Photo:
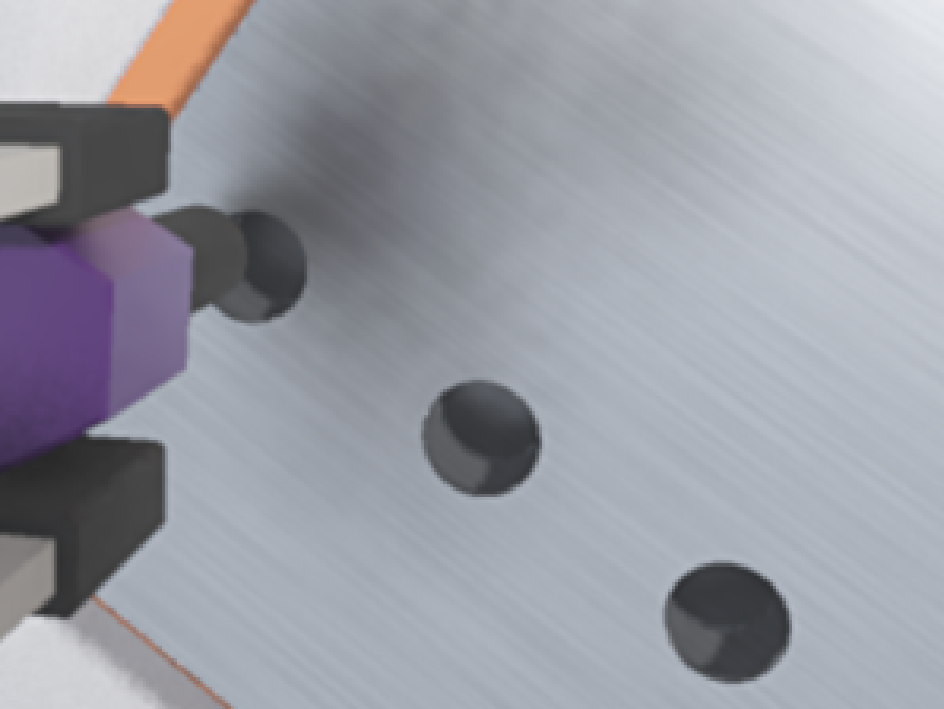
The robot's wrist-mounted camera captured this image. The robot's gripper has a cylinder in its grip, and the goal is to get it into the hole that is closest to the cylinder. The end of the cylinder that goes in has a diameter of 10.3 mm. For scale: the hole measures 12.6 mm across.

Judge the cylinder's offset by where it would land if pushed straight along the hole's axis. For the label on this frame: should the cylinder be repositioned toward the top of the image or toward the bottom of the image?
Bottom
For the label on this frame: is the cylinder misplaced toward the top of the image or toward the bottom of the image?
Top
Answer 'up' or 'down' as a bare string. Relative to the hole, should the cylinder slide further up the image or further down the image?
down
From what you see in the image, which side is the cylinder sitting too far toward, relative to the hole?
The left
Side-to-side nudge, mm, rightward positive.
2.6 mm
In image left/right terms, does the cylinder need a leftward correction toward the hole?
No
